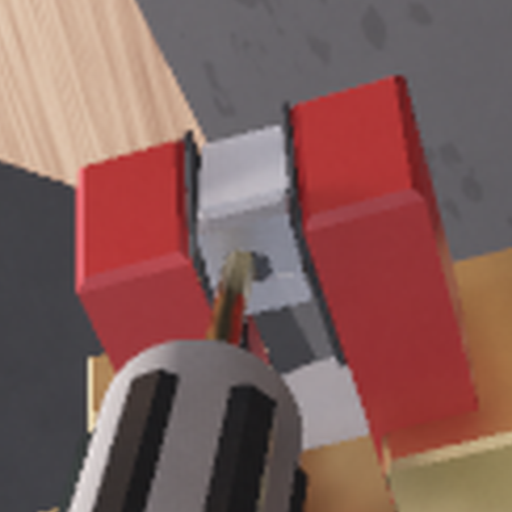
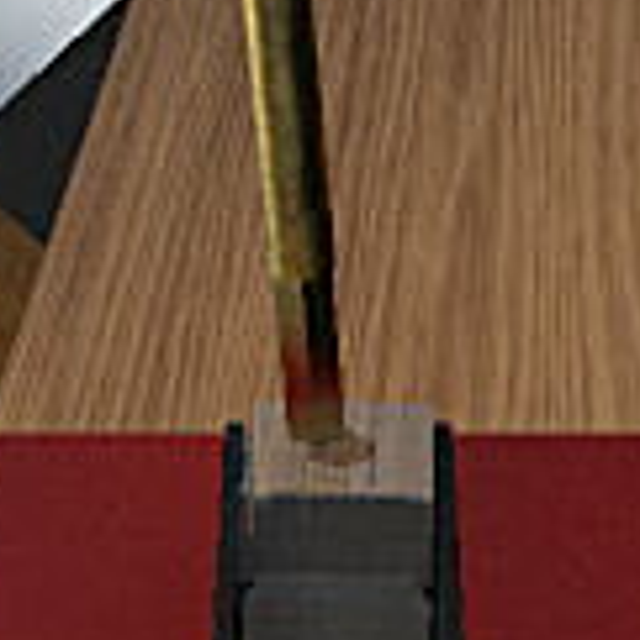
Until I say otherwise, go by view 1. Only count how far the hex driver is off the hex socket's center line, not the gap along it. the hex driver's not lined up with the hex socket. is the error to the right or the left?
to the left

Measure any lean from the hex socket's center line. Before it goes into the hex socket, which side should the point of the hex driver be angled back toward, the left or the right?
It should be angled back toward the left.

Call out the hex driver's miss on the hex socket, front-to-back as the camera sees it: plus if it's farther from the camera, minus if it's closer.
-0.8 mm

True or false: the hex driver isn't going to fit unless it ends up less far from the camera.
False

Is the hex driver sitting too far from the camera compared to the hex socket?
No
